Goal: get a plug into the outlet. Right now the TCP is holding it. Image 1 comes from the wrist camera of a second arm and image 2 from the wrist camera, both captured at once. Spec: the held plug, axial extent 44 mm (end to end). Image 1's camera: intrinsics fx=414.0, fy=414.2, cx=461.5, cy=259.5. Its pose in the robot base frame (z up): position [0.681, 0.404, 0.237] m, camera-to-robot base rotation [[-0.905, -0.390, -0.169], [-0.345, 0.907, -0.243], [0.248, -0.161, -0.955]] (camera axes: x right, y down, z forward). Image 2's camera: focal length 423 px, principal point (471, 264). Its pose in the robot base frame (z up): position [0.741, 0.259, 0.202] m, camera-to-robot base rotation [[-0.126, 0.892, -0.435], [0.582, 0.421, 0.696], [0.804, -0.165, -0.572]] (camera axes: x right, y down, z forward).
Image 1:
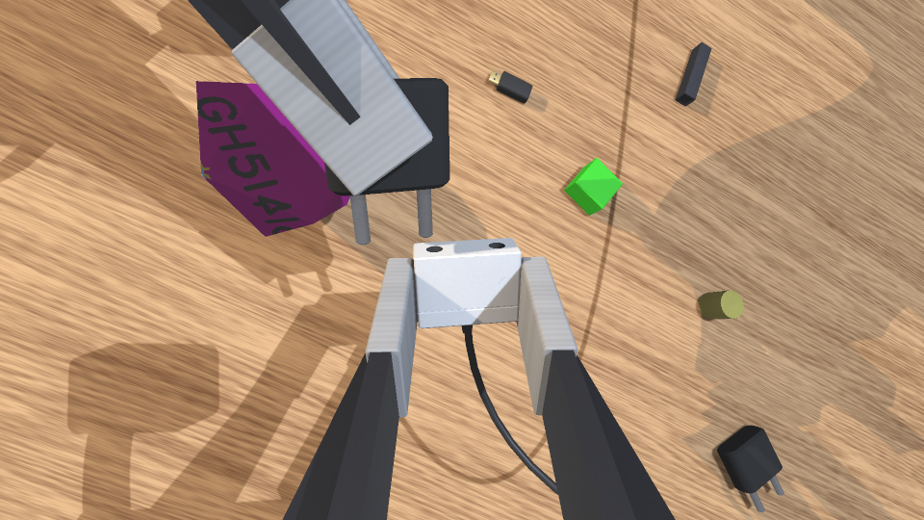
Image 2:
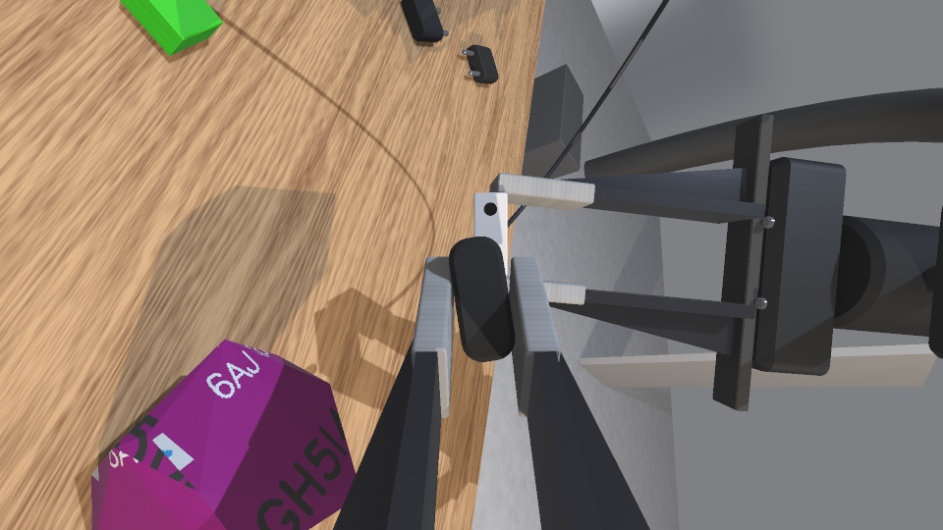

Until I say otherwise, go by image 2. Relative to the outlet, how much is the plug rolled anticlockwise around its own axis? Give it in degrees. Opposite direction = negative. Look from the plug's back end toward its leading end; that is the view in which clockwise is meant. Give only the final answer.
+9
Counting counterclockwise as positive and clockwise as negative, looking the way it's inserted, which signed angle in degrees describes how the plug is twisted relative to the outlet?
9°
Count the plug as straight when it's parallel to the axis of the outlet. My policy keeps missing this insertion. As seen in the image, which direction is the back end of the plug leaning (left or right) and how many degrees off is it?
Right, 4 degrees
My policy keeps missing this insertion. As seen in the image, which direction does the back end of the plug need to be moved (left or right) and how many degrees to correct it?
Left, 4 degrees
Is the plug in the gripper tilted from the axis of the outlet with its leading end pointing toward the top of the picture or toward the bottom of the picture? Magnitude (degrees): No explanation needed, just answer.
0 deg
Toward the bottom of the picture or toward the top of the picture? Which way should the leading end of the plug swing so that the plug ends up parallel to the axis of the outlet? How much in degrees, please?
0 deg
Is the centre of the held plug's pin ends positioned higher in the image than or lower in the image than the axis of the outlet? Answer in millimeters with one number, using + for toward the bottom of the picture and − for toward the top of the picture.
+21
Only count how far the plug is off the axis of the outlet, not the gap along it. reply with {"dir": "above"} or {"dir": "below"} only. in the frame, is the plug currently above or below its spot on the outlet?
{"dir": "below"}
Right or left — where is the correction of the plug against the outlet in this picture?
Right
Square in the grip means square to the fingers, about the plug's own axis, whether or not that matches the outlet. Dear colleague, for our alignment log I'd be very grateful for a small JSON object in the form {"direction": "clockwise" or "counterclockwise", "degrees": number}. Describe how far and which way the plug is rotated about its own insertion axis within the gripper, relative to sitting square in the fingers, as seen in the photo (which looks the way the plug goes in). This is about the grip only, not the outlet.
{"direction": "counterclockwise", "degrees": 9}
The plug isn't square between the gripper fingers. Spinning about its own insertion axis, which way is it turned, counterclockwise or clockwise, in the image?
counterclockwise
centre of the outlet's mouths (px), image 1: (465, 247)
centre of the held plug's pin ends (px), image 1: (395, 239)
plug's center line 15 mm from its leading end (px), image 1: (391, 191)
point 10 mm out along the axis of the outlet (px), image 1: (465, 215)
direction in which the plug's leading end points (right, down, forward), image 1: [0.01, 0.89, 0.45]
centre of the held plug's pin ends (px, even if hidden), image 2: (478, 290)
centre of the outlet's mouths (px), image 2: (490, 234)
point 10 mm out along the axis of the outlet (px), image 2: (490, 232)
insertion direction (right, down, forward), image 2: [0.06, 0.00, 1.00]
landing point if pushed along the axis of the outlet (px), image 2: (478, 290)
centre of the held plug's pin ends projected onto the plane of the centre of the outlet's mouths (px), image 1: (395, 246)
